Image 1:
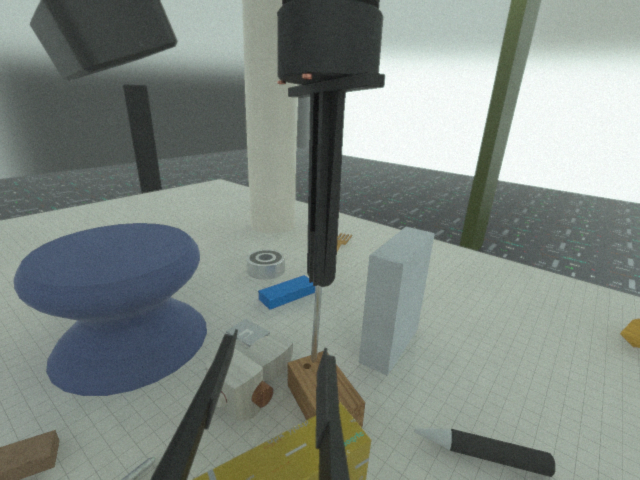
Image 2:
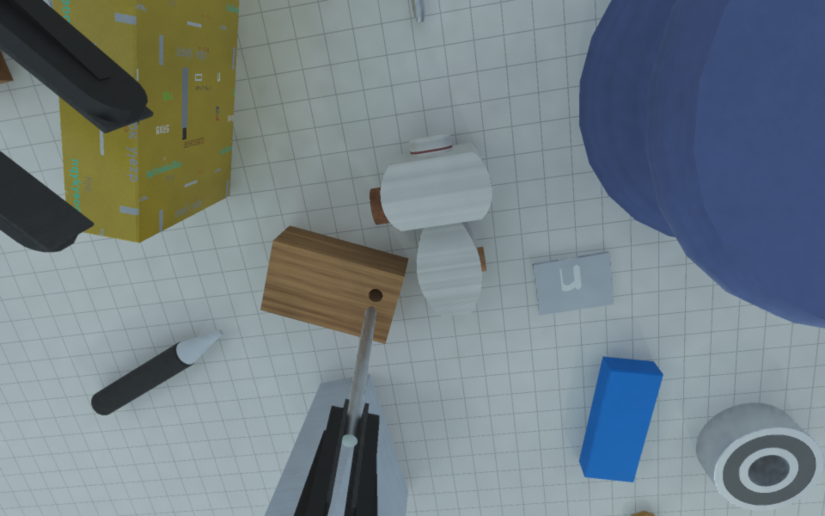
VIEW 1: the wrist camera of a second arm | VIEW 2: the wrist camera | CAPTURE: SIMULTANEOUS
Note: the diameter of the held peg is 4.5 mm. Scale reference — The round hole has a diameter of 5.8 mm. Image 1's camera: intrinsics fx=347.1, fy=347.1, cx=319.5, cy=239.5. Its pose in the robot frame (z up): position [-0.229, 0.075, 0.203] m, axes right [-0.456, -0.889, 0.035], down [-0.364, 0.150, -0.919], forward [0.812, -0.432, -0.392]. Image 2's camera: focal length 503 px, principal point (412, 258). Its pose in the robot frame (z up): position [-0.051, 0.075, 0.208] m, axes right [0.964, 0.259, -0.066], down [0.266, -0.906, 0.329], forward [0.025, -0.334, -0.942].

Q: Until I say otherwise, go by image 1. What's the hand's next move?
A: Tilt the held peg's rear end 6° nearer to the camera, pivoting on its tip. Move the held peg 4.6 mm to the left and 2.2 mm nearer to the camera. Then push it straight in.
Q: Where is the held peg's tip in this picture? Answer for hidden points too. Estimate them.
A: (313, 361)
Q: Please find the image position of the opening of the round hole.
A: (306, 366)
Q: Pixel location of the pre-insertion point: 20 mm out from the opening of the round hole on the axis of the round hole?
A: (307, 343)
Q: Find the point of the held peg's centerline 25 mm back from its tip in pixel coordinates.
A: (315, 331)
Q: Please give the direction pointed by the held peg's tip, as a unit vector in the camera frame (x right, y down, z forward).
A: [-0.07, 0.95, 0.30]
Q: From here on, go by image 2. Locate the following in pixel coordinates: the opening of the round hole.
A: (375, 295)
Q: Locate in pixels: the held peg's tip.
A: (371, 308)
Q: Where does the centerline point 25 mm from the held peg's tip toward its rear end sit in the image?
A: (365, 344)
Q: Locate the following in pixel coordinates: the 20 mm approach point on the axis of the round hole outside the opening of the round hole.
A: (368, 317)
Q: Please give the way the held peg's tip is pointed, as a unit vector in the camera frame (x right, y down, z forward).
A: [0.01, -0.41, 0.91]
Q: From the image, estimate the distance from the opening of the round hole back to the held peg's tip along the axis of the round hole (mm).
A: 2.2 mm
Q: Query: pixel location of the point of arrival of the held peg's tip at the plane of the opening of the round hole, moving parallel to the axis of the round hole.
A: (372, 306)
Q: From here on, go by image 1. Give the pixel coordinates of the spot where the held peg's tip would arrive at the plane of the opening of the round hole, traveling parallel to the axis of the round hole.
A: (313, 364)
